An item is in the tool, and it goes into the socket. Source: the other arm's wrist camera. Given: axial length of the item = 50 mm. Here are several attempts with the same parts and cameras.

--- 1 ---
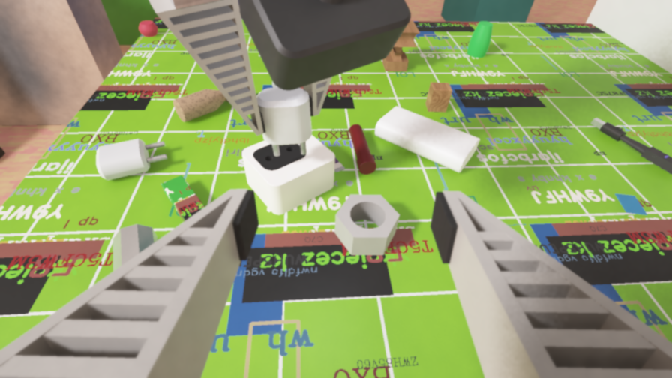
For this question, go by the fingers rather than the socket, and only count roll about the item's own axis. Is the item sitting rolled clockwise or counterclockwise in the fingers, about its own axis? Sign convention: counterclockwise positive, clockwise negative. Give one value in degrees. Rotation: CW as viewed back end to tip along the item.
-25.1
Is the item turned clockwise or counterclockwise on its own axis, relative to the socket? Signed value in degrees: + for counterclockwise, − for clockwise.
-33.5
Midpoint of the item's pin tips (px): (290, 154)
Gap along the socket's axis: 1.21 cm

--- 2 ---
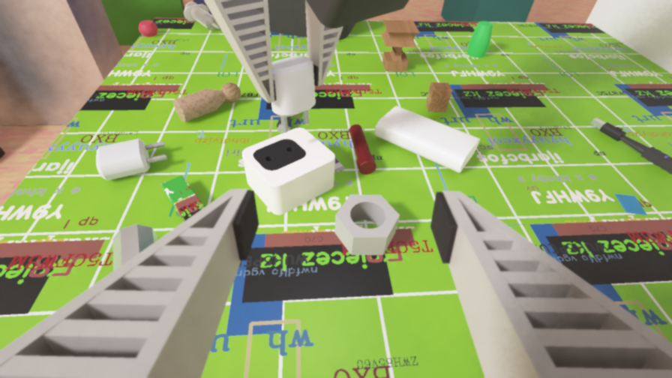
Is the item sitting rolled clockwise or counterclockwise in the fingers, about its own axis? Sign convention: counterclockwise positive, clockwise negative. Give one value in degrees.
-1.1
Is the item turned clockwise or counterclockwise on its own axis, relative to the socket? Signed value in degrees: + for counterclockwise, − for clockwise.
-1.1
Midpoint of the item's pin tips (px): (296, 127)
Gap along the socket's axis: 1.71 cm

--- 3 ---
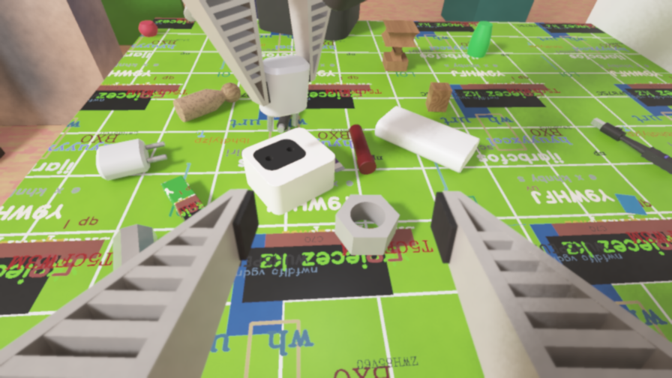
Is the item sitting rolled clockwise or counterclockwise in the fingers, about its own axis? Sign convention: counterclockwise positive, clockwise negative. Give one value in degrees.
-17.9
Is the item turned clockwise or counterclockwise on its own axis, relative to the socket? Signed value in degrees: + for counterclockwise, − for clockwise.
-8.0
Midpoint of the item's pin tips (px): (282, 127)
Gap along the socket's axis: 2.44 cm

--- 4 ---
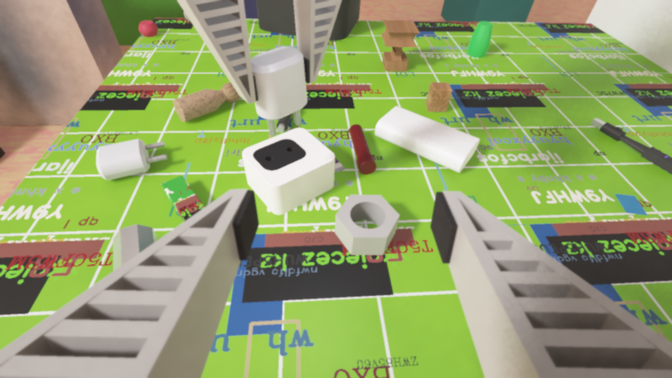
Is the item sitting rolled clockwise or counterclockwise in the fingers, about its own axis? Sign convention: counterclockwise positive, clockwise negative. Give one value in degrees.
0.0
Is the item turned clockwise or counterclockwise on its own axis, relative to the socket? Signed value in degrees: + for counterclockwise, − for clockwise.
0.0
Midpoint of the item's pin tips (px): (285, 128)
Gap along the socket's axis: 3.71 cm

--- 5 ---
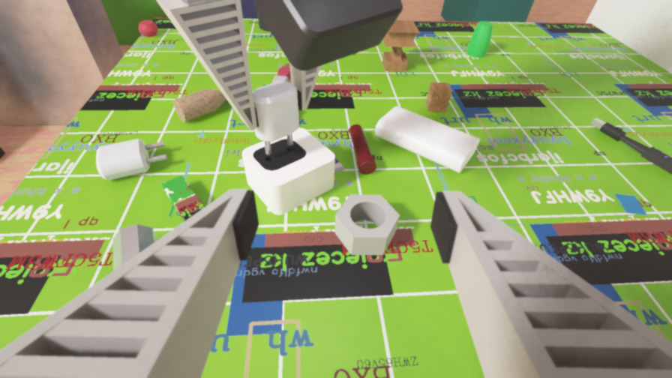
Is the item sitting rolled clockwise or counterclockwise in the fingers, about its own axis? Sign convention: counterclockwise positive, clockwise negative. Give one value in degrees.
0.0
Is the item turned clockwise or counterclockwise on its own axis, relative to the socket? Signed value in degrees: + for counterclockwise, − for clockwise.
0.0
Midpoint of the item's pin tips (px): (279, 148)
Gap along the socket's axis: 0.50 cm

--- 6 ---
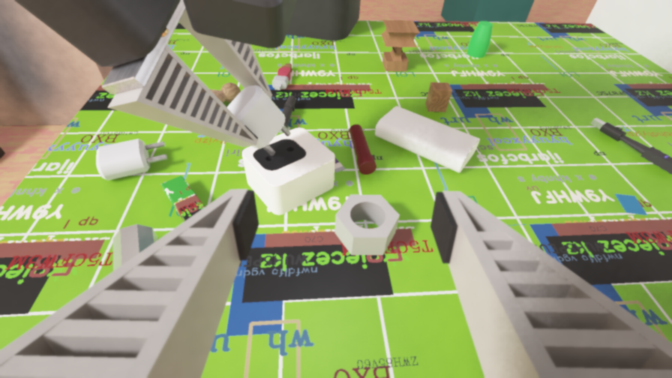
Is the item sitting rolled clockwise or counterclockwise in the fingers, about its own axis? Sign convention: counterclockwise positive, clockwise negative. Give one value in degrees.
-31.2
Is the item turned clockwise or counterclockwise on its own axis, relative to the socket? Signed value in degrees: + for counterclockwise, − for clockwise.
6.9
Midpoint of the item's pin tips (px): (280, 144)
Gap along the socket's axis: 0.62 cm

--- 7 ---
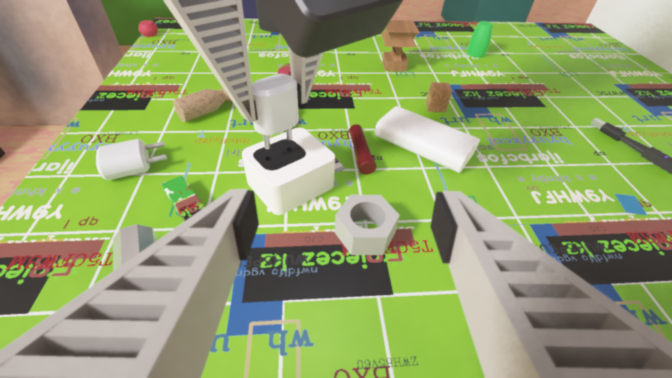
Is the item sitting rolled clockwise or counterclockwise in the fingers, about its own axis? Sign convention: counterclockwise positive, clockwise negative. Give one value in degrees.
0.0
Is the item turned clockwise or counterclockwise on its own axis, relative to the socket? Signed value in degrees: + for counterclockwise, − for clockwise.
0.0
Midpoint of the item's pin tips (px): (278, 143)
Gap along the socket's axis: 1.01 cm

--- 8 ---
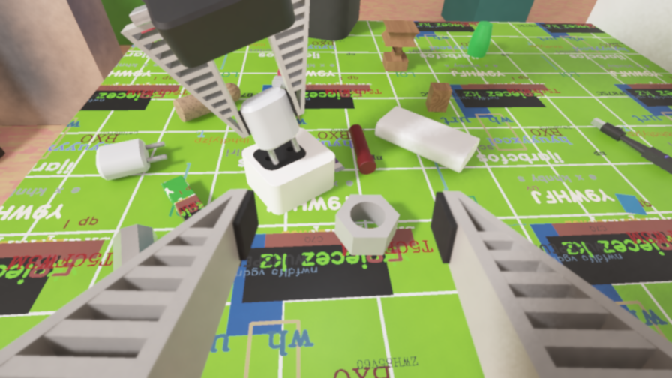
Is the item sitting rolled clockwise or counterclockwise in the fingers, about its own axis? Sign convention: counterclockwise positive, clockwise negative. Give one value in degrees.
15.1
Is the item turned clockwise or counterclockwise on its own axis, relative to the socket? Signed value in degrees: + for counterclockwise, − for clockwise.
-3.0
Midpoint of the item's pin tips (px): (287, 157)
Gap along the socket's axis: 0.41 cm
